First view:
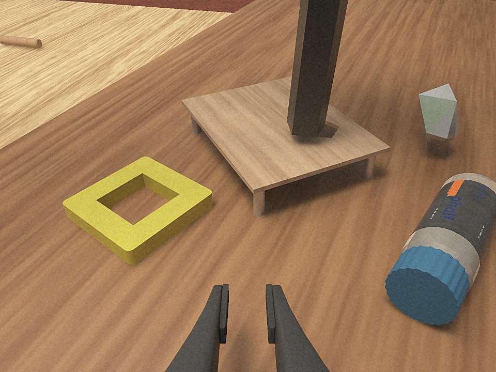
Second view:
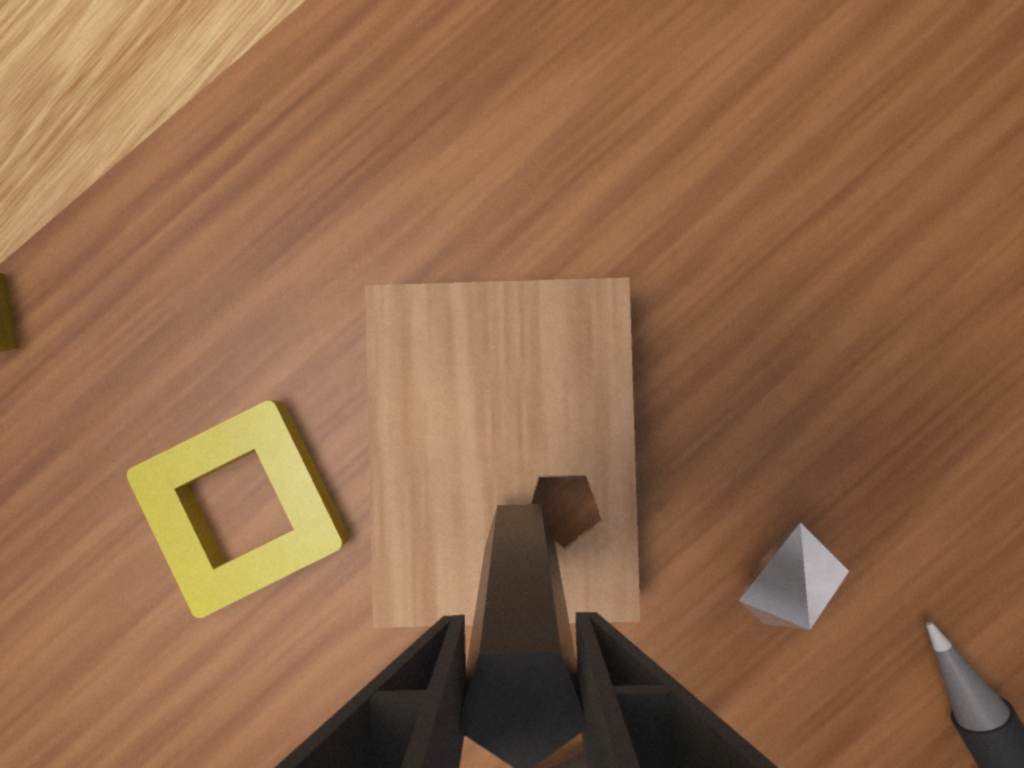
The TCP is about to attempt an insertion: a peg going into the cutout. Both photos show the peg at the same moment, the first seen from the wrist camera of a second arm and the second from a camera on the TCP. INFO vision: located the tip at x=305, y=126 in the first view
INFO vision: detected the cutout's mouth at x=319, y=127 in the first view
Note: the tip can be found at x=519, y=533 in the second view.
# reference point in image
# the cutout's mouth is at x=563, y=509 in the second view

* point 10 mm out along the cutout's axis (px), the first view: x=321, y=109
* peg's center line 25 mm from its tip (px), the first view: x=312, y=78
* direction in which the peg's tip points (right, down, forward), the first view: [-0.03, 0.73, 0.68]
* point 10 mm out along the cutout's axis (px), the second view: x=566, y=516
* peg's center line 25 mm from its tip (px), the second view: x=520, y=569
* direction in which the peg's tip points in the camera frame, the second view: [0.01, -0.07, 1.00]
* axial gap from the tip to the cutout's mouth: 5.9 mm
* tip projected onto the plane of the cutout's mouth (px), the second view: x=519, y=528
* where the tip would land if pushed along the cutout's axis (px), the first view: x=304, y=137

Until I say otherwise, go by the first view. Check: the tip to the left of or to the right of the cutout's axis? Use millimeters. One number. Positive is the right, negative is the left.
-6.7

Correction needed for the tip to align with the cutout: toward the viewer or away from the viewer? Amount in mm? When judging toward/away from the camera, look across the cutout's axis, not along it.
away, 10.9 mm

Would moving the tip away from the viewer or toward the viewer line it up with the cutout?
away

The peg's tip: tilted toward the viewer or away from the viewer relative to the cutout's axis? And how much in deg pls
away, 4°

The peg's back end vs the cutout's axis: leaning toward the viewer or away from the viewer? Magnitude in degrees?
toward, 4°

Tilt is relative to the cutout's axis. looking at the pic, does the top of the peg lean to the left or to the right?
right

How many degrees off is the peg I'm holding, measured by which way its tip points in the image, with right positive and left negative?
-3°
